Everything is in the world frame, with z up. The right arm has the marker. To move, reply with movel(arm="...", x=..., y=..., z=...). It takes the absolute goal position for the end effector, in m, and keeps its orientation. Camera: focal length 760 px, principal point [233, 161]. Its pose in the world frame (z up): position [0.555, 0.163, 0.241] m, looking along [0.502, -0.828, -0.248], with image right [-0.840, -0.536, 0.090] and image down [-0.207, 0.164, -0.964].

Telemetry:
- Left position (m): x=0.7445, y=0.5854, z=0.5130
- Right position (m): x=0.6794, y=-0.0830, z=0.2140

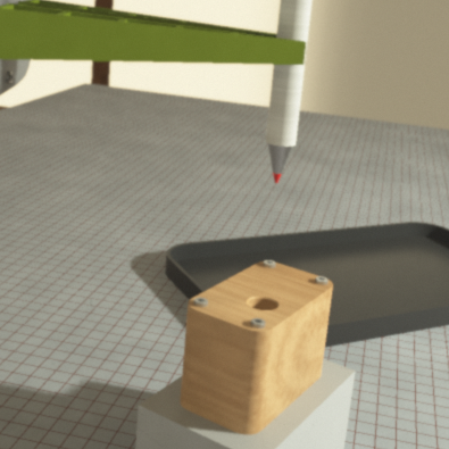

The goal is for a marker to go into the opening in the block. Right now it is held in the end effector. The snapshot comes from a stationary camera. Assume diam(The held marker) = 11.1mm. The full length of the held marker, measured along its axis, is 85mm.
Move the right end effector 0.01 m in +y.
movel(arm="right", x=0.6794, y=-0.0730, z=0.2140)
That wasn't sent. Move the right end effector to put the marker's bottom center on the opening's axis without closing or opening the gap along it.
movel(arm="right", x=0.6795, y=-0.0829, z=0.2140)
